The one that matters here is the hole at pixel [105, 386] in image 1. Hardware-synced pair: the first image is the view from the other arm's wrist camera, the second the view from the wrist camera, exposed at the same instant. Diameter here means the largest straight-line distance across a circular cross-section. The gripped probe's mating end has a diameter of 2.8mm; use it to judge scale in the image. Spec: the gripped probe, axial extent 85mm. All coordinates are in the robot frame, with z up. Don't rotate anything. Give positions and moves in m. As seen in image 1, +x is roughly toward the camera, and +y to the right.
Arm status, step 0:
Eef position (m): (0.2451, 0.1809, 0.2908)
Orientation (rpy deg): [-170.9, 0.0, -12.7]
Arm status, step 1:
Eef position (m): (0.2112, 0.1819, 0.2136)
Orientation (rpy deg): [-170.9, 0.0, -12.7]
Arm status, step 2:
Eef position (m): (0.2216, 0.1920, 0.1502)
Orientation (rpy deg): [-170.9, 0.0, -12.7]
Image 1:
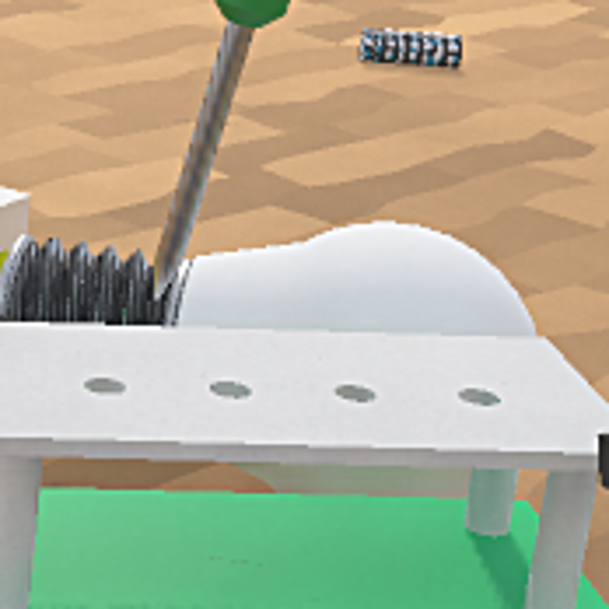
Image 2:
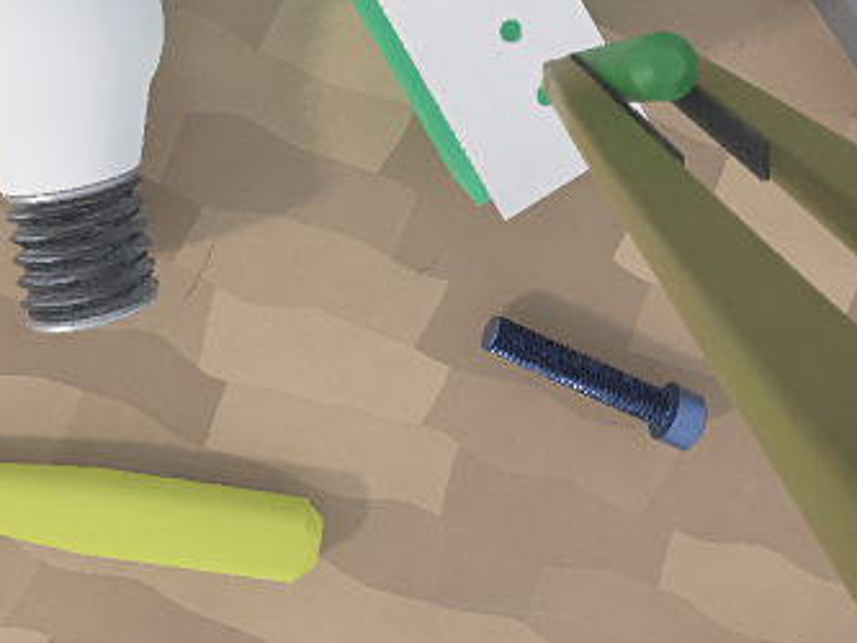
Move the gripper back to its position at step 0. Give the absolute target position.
(0.2451, 0.1809, 0.2908)
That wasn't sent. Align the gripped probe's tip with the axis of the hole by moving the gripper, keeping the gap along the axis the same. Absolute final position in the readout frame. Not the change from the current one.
(0.2233, 0.1877, 0.1502)
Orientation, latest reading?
[-170.9, 0.0, -12.7]
